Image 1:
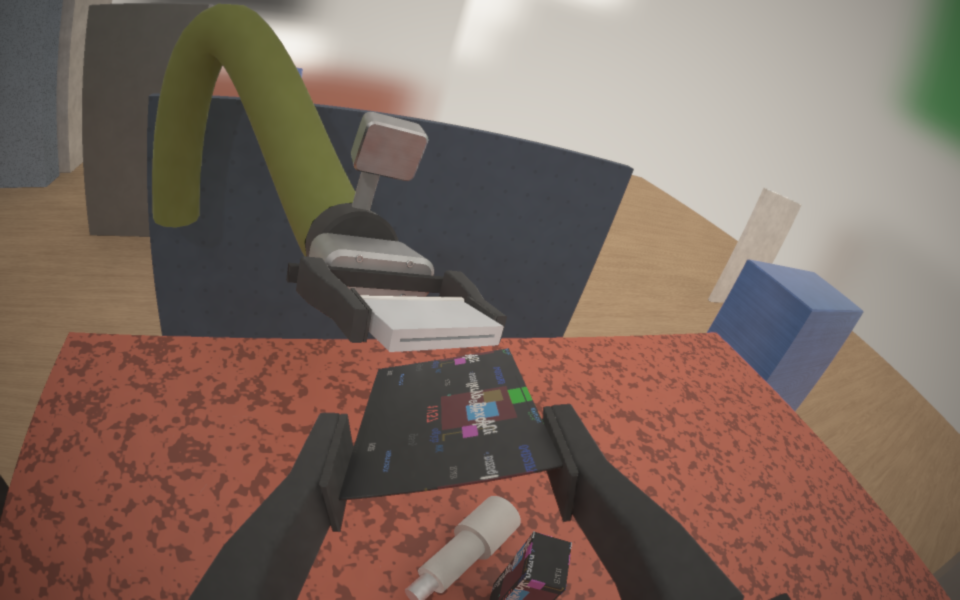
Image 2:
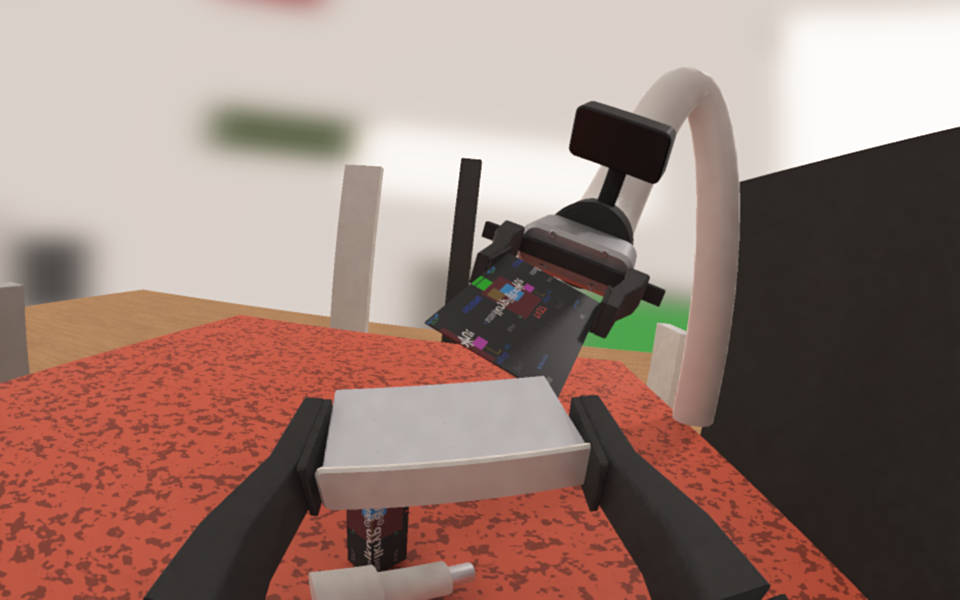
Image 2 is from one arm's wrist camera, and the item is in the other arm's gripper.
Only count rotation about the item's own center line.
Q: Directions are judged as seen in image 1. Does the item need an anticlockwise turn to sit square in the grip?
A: no
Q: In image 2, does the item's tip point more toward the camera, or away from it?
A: toward
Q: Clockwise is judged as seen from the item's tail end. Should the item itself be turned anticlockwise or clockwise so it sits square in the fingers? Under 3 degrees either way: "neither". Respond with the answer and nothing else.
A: clockwise
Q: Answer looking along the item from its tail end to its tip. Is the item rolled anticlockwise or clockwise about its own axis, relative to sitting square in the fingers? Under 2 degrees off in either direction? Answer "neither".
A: anticlockwise
